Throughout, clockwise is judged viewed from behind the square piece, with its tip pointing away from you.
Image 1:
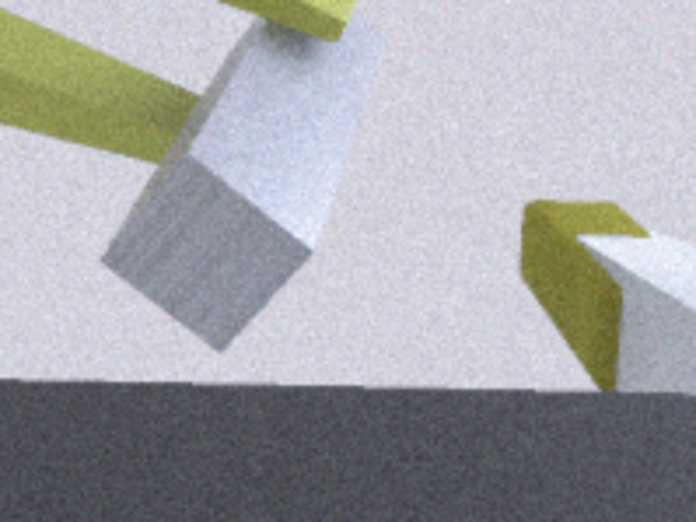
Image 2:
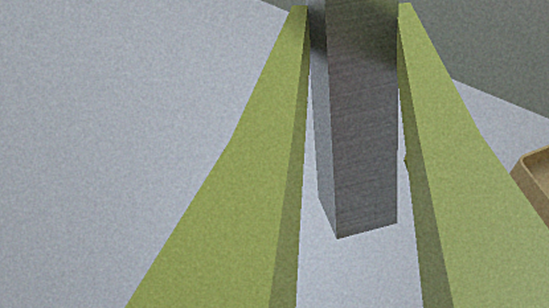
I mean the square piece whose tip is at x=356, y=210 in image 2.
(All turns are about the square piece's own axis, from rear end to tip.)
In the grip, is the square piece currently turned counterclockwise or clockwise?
counterclockwise
